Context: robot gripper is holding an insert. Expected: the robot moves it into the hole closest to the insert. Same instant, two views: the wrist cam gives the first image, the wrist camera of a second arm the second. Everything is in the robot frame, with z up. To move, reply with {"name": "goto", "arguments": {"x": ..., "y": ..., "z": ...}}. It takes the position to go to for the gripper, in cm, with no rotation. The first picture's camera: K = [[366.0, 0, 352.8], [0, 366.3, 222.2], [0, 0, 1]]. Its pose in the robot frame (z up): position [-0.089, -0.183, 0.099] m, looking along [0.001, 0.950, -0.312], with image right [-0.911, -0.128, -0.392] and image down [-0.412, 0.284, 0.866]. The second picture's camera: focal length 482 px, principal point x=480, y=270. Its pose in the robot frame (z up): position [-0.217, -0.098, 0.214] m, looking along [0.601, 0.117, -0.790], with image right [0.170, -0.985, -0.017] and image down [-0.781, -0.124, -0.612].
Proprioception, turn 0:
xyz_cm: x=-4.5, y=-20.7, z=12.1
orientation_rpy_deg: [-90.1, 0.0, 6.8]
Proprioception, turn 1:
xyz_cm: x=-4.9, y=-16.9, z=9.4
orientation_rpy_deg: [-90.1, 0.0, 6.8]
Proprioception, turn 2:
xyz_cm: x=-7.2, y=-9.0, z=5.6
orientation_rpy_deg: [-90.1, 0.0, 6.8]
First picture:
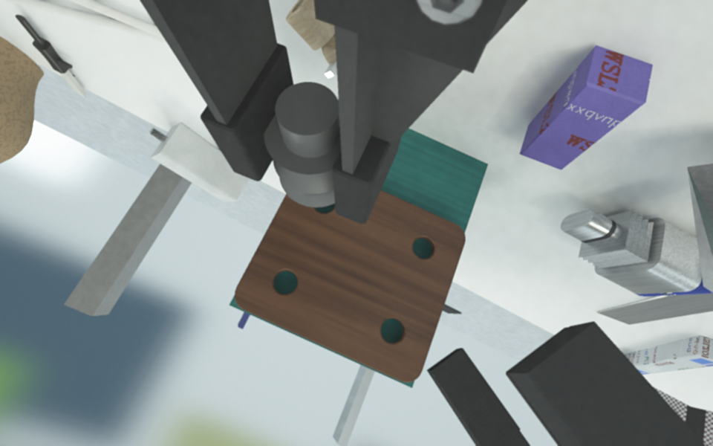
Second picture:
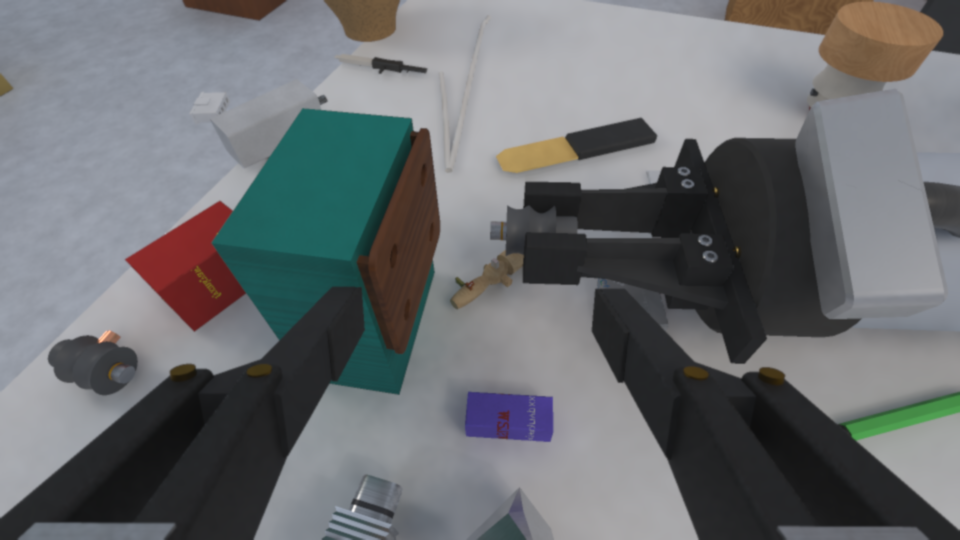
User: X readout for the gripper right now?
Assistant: -7.2
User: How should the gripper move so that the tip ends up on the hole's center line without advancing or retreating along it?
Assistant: {"name": "goto", "arguments": {"x": -7.4, "y": -9.0, "z": 5.2}}
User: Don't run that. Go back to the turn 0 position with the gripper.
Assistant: {"name": "goto", "arguments": {"x": -4.5, "y": -20.7, "z": 12.1}}
